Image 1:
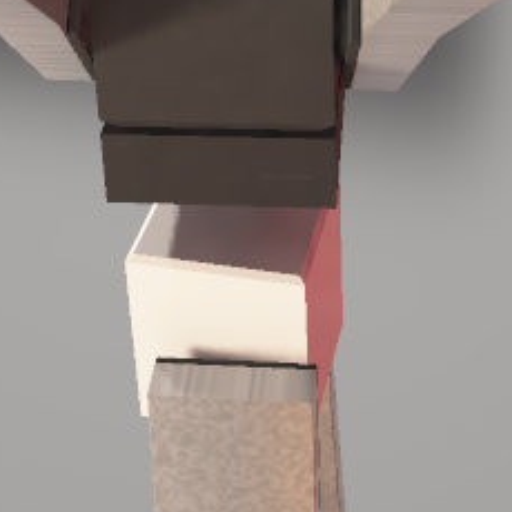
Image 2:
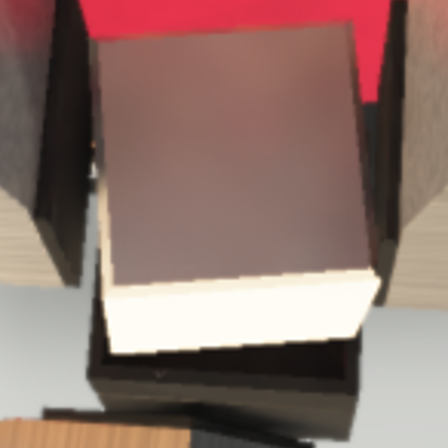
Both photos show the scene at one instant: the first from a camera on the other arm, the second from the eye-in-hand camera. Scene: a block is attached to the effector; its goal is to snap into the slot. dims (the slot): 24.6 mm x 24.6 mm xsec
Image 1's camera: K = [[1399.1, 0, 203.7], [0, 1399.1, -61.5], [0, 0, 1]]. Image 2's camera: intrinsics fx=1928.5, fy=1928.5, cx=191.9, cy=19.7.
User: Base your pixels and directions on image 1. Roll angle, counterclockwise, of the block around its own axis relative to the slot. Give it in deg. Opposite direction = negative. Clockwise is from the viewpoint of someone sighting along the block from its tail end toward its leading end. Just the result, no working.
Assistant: 8

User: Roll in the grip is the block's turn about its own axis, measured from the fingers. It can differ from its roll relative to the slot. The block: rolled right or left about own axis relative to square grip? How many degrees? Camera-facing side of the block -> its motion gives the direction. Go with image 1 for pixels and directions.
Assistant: 8 degrees left

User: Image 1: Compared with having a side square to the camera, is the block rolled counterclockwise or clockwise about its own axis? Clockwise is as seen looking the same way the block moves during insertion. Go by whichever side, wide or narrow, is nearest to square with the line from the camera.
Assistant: Counterclockwise

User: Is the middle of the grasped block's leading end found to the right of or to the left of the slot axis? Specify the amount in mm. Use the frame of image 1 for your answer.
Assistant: 0 mm

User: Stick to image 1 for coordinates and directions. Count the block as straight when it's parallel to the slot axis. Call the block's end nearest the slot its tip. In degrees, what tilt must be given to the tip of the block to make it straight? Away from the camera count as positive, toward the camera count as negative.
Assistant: +3°

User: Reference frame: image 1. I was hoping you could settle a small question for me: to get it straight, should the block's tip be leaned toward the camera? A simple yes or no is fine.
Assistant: No
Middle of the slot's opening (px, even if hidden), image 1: (232, 144)
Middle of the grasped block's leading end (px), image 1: (236, 212)
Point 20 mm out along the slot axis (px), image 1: (239, 273)
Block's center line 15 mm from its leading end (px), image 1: (241, 301)
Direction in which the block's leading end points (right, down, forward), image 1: [-0.06, -0.90, -0.44]
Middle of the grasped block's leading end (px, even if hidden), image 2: (223, 229)
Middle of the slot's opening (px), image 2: (230, 252)
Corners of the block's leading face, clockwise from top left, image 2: (107, 131), (322, 116), (343, 330), (121, 345)
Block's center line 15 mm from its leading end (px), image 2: (227, 190)
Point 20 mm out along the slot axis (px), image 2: (224, 204)
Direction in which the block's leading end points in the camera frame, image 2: [-0.01, 0.33, 0.94]
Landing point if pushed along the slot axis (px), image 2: (226, 251)
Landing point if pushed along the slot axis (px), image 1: (232, 146)
